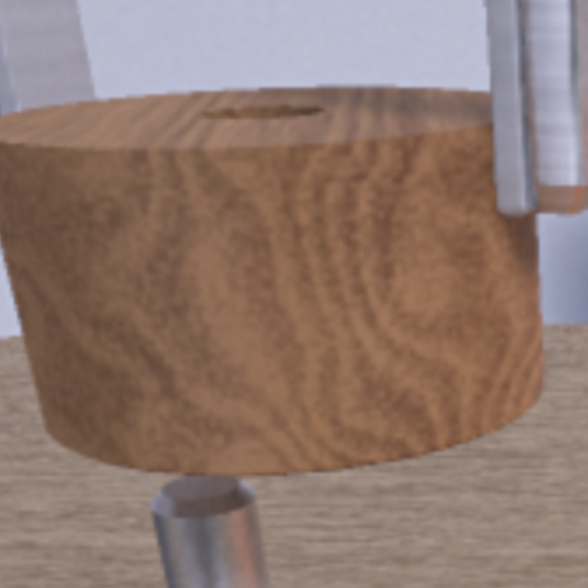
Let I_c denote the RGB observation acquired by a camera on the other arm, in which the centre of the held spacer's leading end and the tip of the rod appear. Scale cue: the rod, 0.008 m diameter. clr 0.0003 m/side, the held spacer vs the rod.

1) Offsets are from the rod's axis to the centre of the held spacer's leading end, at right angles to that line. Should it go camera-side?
Yes.
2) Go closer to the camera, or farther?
Closer.
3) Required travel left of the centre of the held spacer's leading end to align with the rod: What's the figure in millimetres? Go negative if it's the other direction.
9
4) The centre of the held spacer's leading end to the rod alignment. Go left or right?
Left
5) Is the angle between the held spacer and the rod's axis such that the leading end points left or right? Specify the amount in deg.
0 degrees
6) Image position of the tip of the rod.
[200, 486]
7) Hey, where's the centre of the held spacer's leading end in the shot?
[302, 394]
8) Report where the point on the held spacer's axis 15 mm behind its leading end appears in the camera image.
[272, 185]
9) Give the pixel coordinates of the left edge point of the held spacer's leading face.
[45, 418]
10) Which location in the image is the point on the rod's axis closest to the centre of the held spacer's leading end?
[187, 412]
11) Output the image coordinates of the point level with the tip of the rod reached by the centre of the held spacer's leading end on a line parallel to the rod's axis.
[312, 466]
